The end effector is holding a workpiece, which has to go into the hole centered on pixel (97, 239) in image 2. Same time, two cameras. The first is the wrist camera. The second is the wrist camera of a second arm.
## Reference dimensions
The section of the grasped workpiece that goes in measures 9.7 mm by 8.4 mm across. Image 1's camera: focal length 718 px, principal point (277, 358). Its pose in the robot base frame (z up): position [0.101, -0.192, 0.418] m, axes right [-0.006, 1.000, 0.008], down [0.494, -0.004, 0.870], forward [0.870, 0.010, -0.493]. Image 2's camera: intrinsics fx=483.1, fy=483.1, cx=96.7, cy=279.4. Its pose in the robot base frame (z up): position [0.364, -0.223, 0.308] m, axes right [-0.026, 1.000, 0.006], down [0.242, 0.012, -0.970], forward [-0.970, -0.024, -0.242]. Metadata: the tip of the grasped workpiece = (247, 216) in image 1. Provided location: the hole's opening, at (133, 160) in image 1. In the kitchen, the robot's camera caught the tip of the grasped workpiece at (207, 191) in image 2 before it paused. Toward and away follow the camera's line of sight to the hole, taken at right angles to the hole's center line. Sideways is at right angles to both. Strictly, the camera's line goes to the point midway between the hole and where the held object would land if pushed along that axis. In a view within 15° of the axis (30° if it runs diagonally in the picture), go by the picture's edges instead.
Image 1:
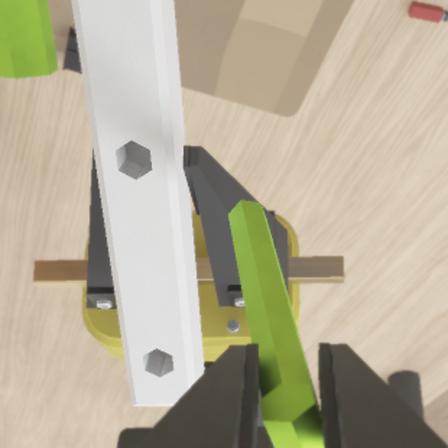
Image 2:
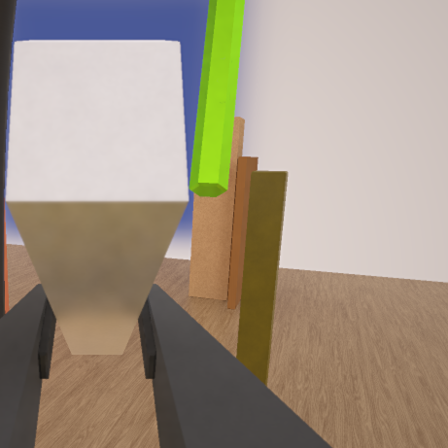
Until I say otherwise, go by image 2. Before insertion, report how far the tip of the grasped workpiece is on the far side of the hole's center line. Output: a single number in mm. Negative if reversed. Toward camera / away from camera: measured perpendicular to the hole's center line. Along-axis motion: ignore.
-8.3

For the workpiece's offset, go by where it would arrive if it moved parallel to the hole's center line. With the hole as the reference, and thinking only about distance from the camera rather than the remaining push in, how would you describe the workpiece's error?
Closer to the camera than the target
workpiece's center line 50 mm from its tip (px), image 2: (224, 20)

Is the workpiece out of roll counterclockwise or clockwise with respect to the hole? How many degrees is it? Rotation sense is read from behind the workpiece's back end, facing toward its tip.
counterclockwise, 17°
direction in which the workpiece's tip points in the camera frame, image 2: [-0.14, 0.97, -0.19]
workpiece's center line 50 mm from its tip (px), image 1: (272, 325)

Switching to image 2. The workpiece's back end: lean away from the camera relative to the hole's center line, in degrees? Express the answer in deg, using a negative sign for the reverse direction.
-4

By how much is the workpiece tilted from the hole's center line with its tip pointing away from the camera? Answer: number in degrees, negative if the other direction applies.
4
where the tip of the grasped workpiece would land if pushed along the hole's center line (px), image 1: (248, 204)
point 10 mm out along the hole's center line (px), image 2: (97, 206)

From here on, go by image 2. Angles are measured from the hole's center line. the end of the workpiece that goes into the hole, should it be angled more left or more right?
right

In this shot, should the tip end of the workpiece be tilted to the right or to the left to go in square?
It should be tilted to the right.
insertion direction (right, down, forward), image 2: [0.00, 0.96, -0.27]

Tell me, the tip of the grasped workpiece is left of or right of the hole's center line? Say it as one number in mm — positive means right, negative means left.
29.4
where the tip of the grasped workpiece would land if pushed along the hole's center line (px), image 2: (209, 223)
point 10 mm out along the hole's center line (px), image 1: (126, 172)
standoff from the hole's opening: 8.8 mm
